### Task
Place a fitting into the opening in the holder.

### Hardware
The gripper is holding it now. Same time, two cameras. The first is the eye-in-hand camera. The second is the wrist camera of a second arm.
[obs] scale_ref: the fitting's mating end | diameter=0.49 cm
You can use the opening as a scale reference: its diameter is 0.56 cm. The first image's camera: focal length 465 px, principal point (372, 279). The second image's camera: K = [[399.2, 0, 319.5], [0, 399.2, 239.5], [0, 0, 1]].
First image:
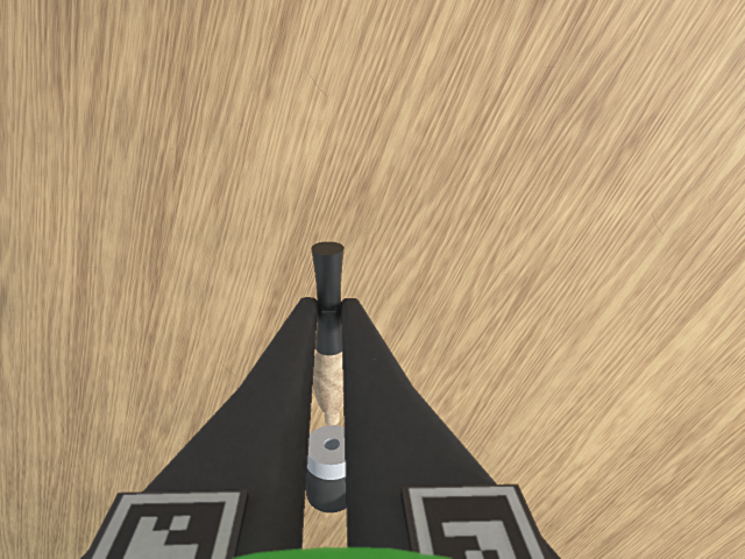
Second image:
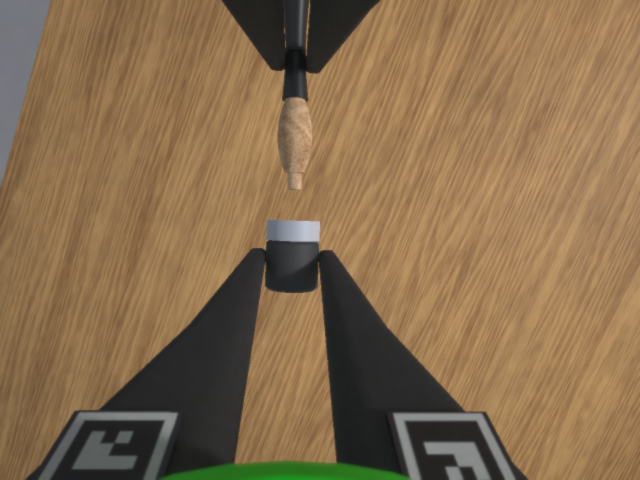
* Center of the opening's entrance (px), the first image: (331, 444)
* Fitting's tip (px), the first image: (331, 420)
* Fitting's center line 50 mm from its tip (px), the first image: (328, 290)
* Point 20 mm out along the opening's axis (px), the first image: (332, 398)
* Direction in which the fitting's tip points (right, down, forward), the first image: [-0.02, 0.89, 0.46]
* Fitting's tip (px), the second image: (294, 189)
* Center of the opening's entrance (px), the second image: (293, 220)
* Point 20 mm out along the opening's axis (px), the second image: (295, 163)
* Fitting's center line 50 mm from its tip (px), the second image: (295, 40)
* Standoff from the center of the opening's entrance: 10.9 mm
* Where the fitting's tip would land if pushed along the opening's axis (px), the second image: (293, 220)
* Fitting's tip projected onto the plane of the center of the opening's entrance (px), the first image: (331, 444)

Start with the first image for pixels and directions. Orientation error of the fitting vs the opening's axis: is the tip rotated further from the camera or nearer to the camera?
Further

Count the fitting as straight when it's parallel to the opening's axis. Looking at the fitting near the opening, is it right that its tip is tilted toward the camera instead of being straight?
No

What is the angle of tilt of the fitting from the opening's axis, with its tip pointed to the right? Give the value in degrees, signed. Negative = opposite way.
1.3
